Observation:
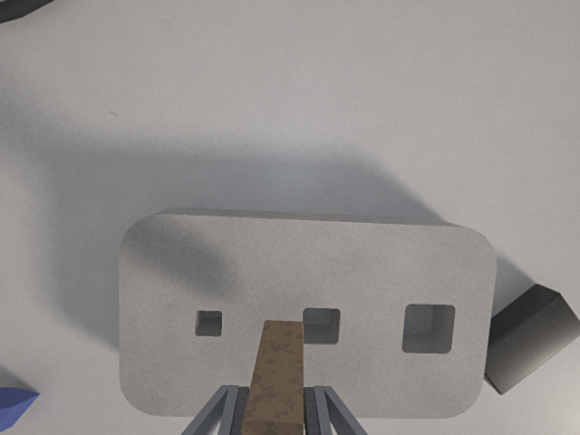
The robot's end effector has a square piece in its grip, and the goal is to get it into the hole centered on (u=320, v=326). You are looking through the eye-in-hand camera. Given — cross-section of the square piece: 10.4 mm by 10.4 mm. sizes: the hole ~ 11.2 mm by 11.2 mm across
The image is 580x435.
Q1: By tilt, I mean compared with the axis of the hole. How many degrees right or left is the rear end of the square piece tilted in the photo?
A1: 6° left.
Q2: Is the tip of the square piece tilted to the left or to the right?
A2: The tip is tilted to the right.
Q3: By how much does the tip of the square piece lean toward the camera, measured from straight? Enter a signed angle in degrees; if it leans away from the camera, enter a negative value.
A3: 2°
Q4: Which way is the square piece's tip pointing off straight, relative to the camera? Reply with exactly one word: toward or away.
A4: toward
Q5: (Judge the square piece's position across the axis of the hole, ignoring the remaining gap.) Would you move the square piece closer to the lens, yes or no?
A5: No
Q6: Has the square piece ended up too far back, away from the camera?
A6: No
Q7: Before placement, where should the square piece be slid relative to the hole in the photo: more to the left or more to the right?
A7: It should be slid more to the right.
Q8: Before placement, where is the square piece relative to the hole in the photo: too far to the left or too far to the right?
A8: It's too far to the left.
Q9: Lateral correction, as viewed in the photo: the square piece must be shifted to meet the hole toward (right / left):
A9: Right
